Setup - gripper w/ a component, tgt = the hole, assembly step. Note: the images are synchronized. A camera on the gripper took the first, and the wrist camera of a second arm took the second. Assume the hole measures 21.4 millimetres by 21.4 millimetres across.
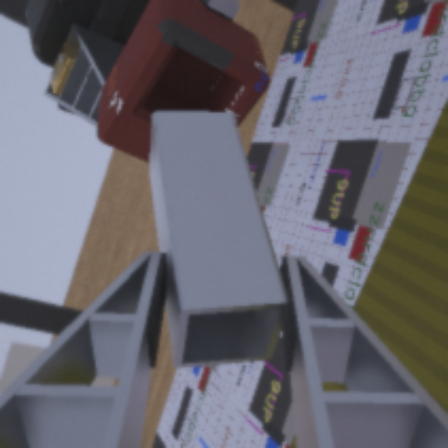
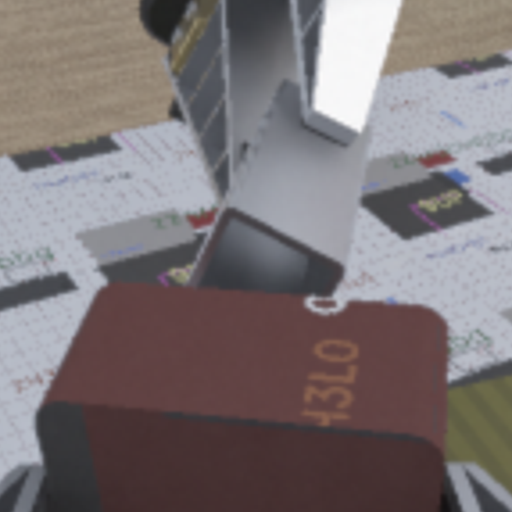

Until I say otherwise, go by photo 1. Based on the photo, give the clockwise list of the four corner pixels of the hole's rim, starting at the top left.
(178, 50), (245, 87), (205, 142), (140, 111)
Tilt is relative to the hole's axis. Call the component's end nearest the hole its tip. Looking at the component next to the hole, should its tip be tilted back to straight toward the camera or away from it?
Its tip should be tilted back away from the camera.
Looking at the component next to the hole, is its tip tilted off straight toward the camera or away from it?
Its tip is tilted off toward the camera.
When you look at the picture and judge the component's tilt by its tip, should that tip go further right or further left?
The tip should go further right.
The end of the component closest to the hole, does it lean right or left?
It leans left.
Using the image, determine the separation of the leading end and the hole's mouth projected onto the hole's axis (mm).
22.1 mm
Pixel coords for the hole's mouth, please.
(192, 99)
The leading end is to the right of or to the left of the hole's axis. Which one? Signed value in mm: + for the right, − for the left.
-1.7
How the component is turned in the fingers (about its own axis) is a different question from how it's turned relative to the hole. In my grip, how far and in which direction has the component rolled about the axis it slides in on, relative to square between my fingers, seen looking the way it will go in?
7° clockwise
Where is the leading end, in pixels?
(190, 144)
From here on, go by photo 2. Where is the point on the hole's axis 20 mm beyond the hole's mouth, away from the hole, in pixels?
(254, 306)
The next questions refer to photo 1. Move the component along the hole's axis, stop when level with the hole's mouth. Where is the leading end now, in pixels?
(186, 97)
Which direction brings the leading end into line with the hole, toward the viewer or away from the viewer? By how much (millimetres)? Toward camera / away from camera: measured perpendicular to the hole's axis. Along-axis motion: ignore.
away, 0.7 mm
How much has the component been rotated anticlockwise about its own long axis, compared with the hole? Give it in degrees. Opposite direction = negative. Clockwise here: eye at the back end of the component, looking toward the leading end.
26
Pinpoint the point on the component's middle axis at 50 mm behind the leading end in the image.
(223, 307)
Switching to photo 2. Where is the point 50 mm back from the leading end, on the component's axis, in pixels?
(301, 160)
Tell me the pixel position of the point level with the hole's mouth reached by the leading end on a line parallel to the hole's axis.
(232, 383)
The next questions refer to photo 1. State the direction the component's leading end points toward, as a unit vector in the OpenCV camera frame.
[-0.18, -0.74, 0.65]
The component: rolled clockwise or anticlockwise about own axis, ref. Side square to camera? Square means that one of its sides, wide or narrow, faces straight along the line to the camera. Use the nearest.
clockwise
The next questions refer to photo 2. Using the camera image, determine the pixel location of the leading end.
(259, 289)
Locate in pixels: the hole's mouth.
(230, 393)
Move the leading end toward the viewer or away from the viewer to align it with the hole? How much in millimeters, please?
away, 1.8 mm
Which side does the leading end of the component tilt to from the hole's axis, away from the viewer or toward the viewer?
toward
